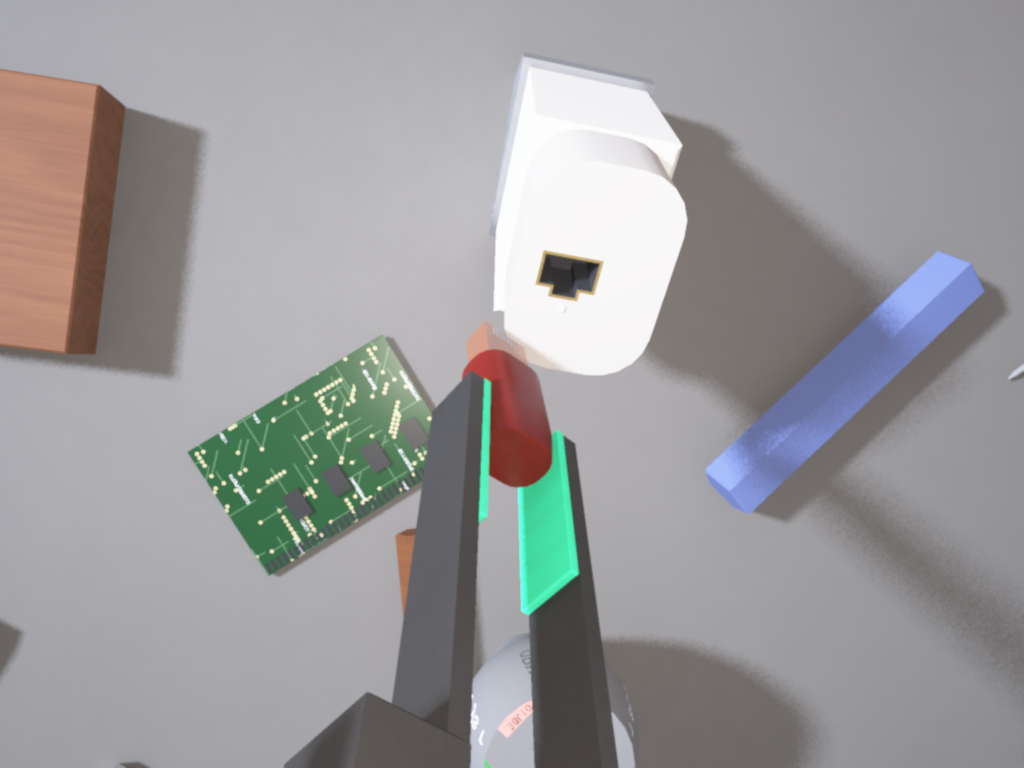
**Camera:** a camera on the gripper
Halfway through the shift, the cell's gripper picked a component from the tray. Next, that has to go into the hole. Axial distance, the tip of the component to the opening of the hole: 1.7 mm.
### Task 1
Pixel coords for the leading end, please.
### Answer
[495, 343]
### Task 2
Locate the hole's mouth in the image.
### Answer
[569, 273]
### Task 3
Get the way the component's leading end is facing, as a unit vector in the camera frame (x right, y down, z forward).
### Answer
[-0.10, -0.55, 0.83]
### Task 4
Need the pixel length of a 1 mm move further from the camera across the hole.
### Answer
4.2
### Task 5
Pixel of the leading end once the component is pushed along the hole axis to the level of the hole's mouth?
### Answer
[495, 339]
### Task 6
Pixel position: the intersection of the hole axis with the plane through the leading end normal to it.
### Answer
[569, 276]
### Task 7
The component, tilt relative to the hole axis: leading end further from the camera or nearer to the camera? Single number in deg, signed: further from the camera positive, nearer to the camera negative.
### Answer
-1
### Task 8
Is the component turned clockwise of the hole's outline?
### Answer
Yes.
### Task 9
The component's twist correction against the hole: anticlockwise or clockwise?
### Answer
The twist correction is anticlockwise.
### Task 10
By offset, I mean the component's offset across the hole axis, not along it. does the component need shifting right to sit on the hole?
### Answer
yes
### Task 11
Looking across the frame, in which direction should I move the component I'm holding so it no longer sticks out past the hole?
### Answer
To the right.
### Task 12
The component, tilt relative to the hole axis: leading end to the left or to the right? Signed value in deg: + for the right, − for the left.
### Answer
-5
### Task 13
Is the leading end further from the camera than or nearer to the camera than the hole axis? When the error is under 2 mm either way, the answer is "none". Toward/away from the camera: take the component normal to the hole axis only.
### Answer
Further
